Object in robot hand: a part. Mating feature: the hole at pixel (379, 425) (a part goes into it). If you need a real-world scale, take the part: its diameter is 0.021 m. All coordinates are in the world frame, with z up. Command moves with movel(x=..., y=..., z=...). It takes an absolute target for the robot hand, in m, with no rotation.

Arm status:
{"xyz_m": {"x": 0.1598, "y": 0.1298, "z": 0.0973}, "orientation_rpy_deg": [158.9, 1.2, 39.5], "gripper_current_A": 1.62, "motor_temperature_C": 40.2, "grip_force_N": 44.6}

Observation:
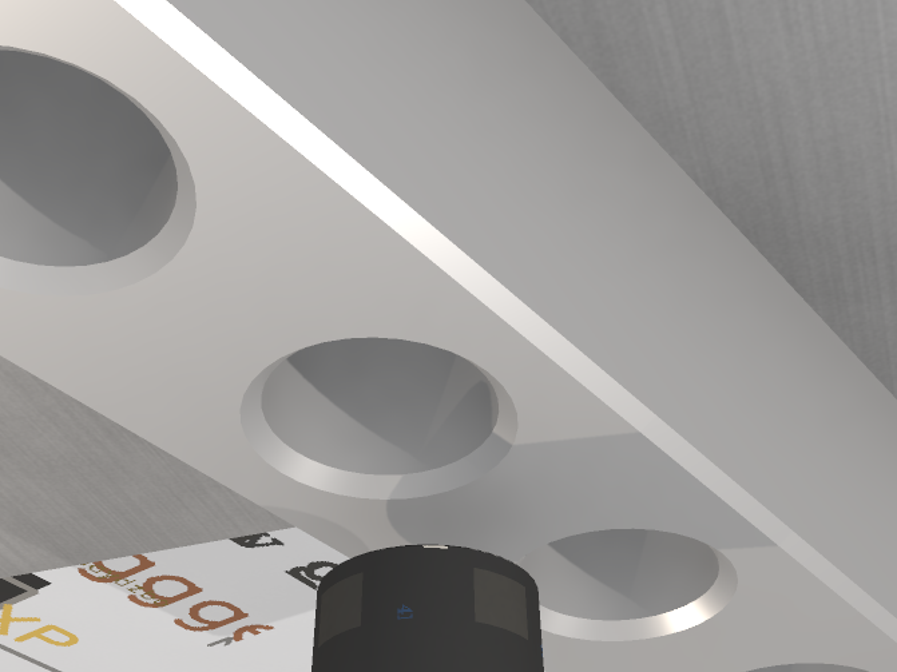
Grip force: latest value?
44.6 N
